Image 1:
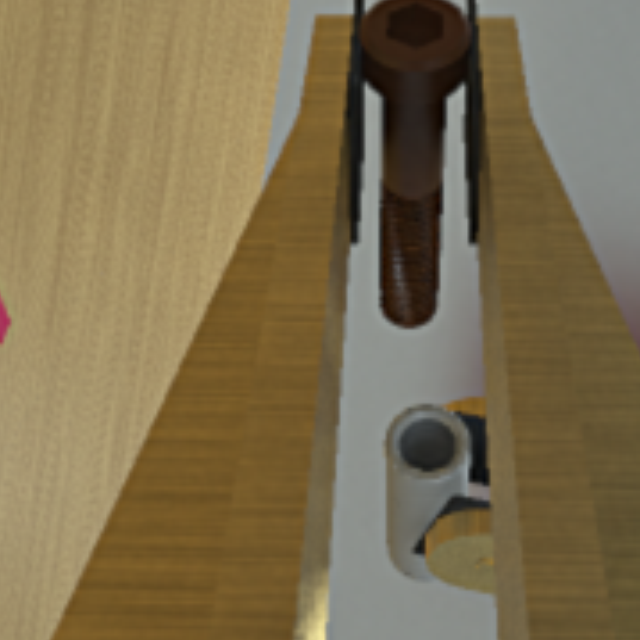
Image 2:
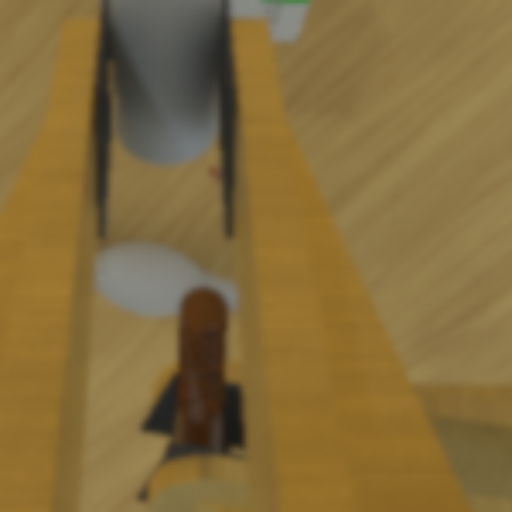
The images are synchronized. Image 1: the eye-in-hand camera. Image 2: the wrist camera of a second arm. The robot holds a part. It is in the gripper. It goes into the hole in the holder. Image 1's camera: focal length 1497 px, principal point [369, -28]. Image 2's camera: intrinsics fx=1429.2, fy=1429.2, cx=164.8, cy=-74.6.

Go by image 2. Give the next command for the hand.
Move the part 5.5 mm left and 3.0 mm to the near side. Then slide it straight in.
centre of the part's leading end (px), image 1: [408, 305]
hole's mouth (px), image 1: [427, 441]
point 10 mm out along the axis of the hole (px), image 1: [428, 409]
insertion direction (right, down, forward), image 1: [0.02, 0.72, 0.70]
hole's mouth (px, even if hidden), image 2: [166, 126]
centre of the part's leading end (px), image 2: [204, 306]
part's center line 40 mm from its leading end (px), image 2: [198, 438]
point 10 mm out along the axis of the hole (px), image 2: [166, 173]
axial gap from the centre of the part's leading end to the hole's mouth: 47.0 mm
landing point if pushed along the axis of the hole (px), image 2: [207, 109]
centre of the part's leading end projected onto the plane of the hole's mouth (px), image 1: [408, 473]
